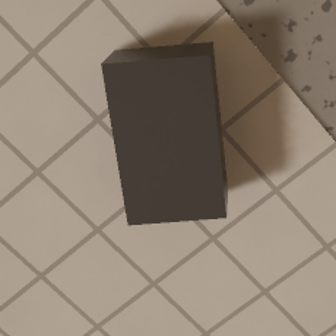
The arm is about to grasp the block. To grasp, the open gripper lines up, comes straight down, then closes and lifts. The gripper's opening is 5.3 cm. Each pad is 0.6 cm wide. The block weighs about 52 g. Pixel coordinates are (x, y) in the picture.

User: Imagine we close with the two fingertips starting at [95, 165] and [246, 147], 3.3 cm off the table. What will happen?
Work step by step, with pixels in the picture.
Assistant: Way in: clear.
Between the pads: nothing. They close 0.9 cm short of it.
Answer: The fingers miss it, and close on air.
